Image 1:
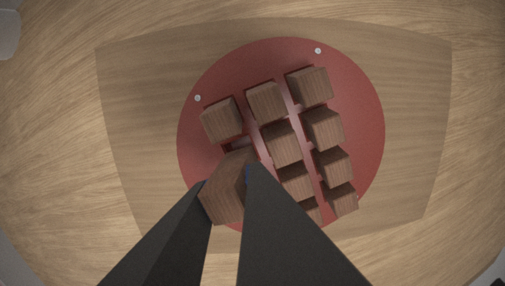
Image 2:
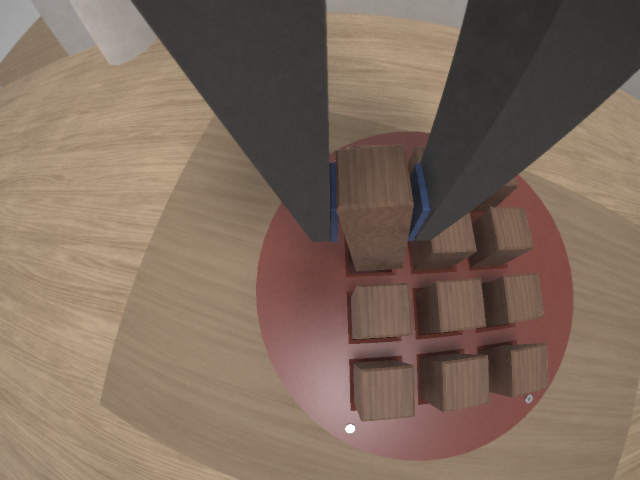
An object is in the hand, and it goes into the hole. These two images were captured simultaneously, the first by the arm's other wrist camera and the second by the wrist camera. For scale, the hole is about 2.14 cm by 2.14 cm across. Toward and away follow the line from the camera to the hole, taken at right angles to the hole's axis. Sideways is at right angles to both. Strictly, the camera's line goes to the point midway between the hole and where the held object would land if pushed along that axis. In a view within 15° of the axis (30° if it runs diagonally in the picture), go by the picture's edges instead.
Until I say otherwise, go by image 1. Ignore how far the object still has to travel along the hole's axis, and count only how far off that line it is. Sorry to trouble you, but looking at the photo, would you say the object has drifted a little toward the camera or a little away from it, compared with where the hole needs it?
away
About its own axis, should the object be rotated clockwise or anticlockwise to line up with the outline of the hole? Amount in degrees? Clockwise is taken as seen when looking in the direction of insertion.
Anticlockwise, 1°
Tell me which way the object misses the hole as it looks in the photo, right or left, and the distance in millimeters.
Right, 2.9 millimeters
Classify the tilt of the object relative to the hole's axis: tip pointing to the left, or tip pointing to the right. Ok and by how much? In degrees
Right, 10°
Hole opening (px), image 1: [241, 152]
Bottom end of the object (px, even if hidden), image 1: [244, 161]
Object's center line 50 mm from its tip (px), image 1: [227, 197]
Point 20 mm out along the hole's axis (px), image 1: [240, 162]
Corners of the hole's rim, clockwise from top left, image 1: [223, 145], [248, 135], [258, 159], [234, 168]
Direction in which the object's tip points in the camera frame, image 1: [0.15, -0.32, 0.93]
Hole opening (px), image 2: [370, 251]
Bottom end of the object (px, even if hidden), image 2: [378, 248]
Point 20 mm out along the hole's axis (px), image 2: [375, 238]
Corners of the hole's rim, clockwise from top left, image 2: [347, 231], [389, 230], [393, 271], [349, 272]
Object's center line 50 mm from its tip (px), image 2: [373, 192]
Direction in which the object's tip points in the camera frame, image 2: [0.19, 0.37, 0.91]
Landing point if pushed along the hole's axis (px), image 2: [374, 256]
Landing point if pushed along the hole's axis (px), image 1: [244, 154]
